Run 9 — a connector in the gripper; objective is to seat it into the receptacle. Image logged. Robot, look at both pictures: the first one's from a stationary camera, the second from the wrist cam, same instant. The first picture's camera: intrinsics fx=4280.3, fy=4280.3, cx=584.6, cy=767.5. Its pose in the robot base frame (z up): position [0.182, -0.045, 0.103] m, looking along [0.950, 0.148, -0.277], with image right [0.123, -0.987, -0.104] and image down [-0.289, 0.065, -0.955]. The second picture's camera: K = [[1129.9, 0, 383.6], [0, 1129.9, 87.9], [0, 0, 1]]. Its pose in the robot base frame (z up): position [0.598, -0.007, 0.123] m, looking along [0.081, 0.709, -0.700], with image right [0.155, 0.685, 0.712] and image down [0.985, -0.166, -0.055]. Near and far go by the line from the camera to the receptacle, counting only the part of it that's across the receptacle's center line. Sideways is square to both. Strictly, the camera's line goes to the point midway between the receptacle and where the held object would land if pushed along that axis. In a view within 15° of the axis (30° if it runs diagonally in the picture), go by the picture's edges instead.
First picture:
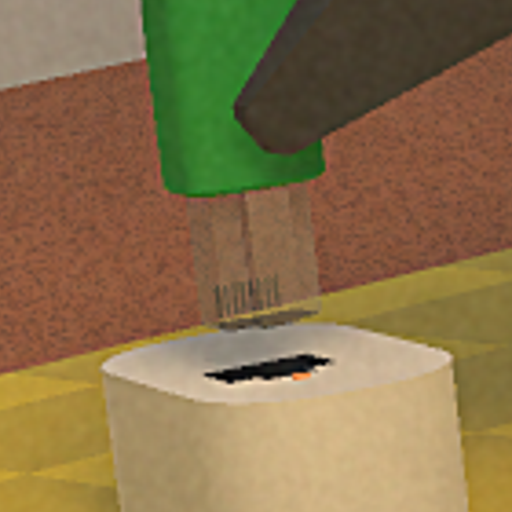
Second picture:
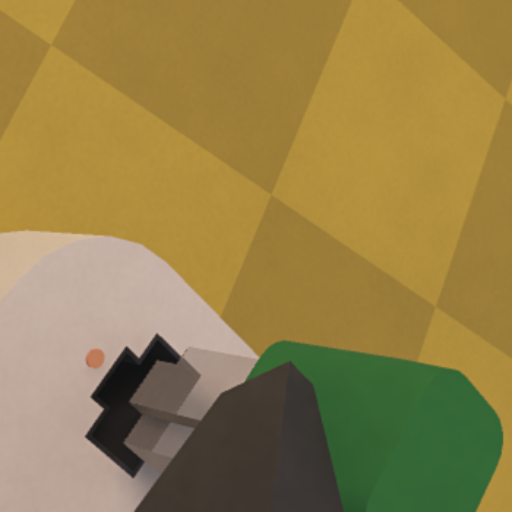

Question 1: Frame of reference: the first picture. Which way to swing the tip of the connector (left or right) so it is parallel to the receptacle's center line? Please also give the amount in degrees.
0°
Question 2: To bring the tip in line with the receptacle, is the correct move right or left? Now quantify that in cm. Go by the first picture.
0.01 cm right
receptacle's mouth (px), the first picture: [269, 368]
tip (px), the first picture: [262, 320]
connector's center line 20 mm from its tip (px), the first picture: [239, 137]
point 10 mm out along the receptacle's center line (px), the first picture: [257, 278]
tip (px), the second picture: [175, 411]
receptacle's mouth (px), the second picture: [145, 404]
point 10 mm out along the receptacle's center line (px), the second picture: [201, 418]
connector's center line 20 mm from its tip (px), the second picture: [301, 443]
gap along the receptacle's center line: 0.54 cm
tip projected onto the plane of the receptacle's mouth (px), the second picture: [145, 404]
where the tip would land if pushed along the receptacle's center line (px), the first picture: [268, 368]
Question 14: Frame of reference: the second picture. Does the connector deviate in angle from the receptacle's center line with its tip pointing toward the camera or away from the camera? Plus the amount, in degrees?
0°
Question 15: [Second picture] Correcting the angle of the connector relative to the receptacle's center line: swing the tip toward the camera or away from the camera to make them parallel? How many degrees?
0°
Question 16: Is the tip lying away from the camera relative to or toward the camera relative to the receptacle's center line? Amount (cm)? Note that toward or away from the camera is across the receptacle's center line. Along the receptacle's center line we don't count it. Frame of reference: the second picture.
0.00 cm
